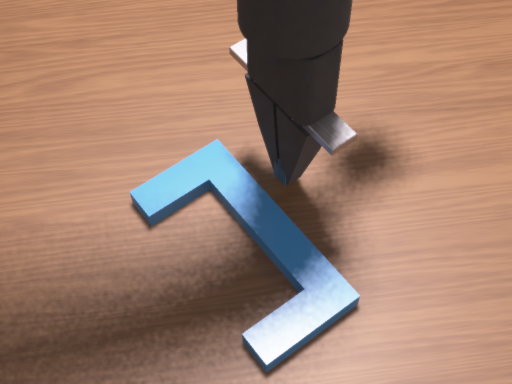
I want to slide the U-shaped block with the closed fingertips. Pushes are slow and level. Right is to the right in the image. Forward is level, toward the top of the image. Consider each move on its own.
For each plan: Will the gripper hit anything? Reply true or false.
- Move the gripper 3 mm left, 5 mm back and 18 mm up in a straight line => false
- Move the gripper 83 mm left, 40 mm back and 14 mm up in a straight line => true
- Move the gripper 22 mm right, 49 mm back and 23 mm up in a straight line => false
